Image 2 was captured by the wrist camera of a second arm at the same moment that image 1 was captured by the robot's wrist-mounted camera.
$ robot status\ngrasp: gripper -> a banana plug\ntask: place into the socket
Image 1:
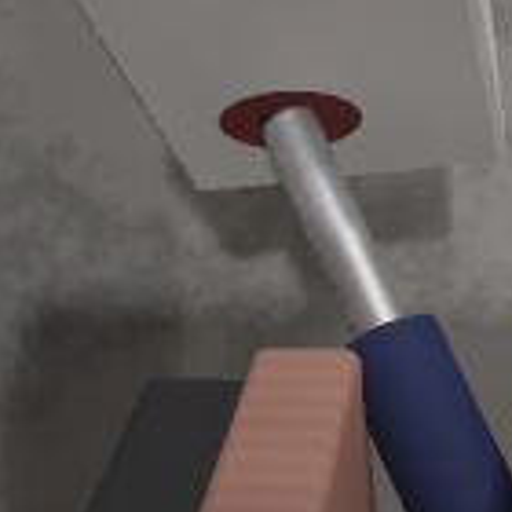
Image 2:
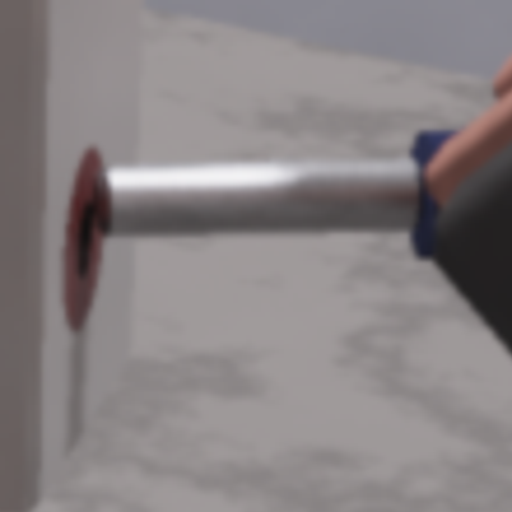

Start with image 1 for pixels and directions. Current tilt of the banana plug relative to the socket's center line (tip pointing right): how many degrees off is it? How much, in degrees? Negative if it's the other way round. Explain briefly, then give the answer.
Tip at [286, 116]
20 mm back along its center line: [399, 367]
If it were straight, that would be at [299, 392]
The difference has a component of 100.6 px right
At about 15.31 px/mm, that's 100.6 / 15.31 = 6.6 mm
Its tail end leans asin(6.6 / 20) = 19° that way, so its tip points left
Answer: -19

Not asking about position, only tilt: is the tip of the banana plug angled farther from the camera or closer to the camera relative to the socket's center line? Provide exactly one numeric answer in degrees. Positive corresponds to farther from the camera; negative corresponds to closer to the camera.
3

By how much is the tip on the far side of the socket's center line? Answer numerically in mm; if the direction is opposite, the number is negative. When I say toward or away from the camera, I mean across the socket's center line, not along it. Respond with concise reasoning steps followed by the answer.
Image 1: tip at [286, 116], socket at [290, 120]
Image 2: tip at [96, 201], socket at [84, 240]
Let g be the gap along the axis, d the offset away from image 1's camera, and s the offset to the right in image 1
s ≈ -0.3 mm
In image 1 it looks -0.3 mm out along the axis: 0.92 g + 0.4 d = -0.3
In image 2 it looks -2.1 mm across the axis (down is positive): 0.99 d - 0.17 s = -2.1
Solving: g = 0.6 mm, d = -2.2 mm
Answer: -2.2

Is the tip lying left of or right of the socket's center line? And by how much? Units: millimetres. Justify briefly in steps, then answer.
Tip at [286, 116], socket at [290, 120]
Gap along the axis ≈ 0.6 mm
Pushed straight in, it lands at [285, 108]
Its miss has a component of 4.1 px left
Scale that way ≈ 14.04 px/mm
Offset = 4.1 / 14.04 = 0.3 mm
Answer: 0.3 mm left
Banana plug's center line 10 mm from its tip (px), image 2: [277, 198]
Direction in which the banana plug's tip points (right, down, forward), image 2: [-1.00, 0.03, -0.05]
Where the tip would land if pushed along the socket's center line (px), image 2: [85, 200]
